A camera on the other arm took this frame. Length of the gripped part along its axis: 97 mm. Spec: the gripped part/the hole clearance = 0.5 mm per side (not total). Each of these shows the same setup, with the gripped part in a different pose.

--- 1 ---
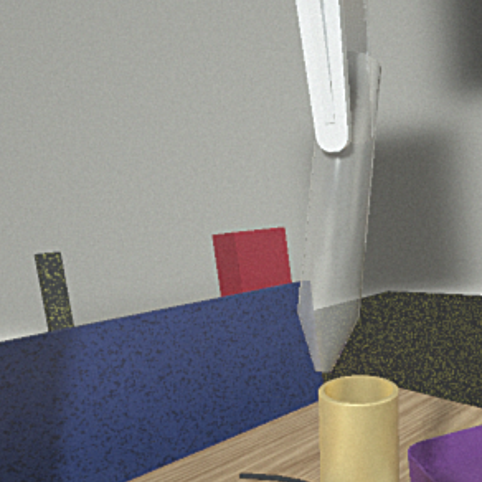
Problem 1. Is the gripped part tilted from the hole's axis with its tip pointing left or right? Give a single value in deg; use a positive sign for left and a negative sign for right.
6

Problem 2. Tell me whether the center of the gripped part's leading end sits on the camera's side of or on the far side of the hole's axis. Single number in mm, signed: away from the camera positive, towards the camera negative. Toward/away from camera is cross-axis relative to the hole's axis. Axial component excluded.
8

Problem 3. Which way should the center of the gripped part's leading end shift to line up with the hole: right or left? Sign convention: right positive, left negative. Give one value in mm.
10
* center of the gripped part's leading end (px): (323, 371)
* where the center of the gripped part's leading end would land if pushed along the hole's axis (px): (323, 380)
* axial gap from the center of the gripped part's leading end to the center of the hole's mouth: 3 mm

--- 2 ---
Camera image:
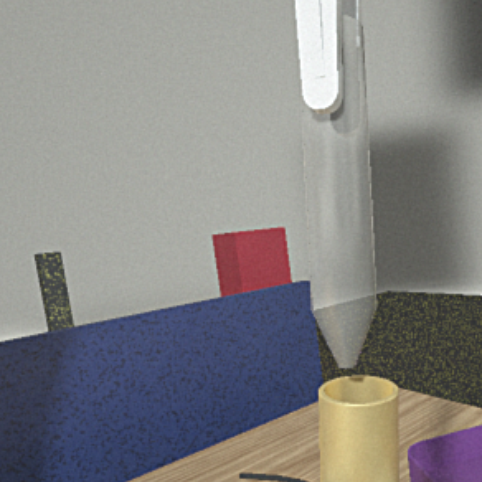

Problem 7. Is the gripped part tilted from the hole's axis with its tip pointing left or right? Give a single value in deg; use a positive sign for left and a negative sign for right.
-2

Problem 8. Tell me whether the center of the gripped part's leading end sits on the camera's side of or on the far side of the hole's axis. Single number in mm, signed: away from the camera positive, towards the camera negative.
1

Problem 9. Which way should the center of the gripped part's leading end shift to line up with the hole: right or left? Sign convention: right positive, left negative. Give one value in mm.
3
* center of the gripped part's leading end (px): (347, 366)
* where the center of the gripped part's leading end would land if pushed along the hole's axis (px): (347, 387)
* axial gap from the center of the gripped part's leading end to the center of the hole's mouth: 6 mm

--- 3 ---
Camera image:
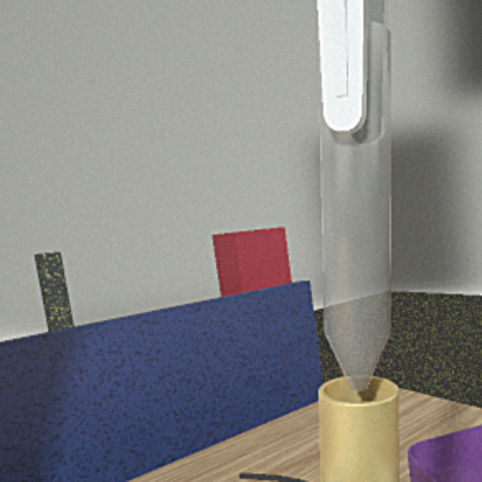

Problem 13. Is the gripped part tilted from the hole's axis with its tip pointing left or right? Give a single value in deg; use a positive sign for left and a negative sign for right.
0

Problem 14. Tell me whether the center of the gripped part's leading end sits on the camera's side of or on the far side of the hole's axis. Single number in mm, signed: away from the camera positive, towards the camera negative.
0

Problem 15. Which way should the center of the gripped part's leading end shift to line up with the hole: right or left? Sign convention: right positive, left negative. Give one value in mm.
0
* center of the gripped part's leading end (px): (358, 388)
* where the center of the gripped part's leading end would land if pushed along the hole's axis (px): (358, 388)
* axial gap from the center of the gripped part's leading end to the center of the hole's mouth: 0 mm

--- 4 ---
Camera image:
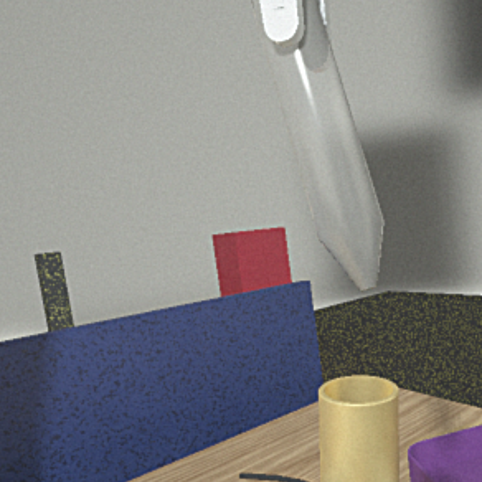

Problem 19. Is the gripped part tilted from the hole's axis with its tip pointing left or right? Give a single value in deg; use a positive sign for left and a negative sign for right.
-16

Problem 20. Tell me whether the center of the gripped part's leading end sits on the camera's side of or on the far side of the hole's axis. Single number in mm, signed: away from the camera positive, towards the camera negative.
-1

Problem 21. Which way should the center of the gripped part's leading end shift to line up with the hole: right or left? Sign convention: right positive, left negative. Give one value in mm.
-3
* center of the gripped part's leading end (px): (368, 288)
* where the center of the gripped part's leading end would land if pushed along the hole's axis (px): (369, 390)
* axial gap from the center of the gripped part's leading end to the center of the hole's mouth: 29 mm

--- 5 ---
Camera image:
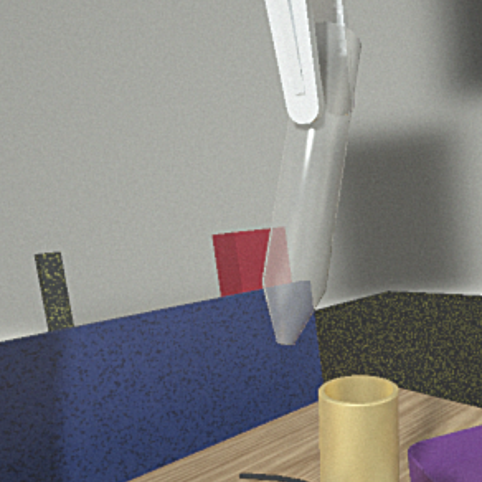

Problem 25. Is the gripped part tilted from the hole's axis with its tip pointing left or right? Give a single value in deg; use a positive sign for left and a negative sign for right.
10

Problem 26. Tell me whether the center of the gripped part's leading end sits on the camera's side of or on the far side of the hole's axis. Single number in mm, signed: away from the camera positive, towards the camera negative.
6

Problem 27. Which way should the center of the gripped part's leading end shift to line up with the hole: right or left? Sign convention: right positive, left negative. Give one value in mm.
21
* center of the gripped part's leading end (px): (285, 344)
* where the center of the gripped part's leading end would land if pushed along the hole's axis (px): (286, 384)
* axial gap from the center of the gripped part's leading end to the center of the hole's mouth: 12 mm

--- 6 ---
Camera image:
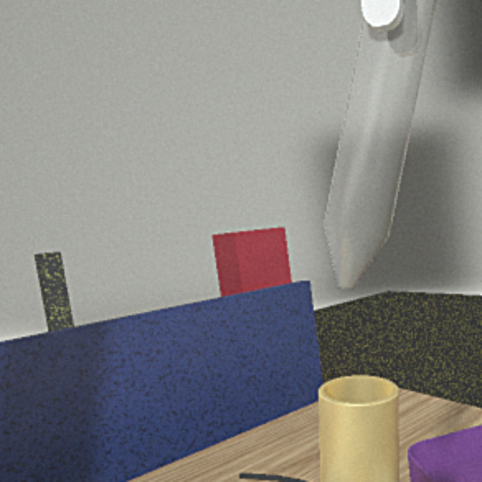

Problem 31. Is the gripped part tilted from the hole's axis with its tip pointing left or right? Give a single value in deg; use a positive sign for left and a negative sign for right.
12

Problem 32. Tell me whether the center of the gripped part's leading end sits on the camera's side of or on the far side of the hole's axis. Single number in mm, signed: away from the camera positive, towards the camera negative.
5

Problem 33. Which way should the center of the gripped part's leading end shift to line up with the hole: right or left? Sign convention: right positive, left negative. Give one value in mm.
3
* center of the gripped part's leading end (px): (345, 287)
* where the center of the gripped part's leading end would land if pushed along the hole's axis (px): (346, 382)
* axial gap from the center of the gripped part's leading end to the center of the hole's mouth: 29 mm

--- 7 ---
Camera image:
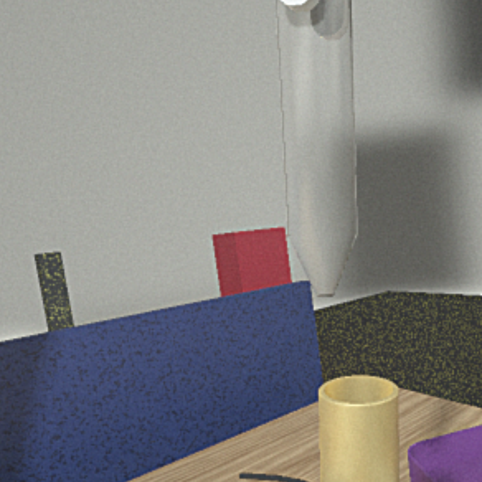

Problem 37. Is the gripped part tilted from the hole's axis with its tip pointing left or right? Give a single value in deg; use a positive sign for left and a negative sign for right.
-1

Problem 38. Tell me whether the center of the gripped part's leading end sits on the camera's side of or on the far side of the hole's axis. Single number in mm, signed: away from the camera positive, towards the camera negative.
-1

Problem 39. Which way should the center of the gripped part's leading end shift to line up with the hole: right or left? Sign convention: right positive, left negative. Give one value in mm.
9
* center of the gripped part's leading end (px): (325, 295)
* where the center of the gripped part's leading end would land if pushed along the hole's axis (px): (327, 390)
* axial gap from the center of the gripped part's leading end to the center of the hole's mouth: 28 mm
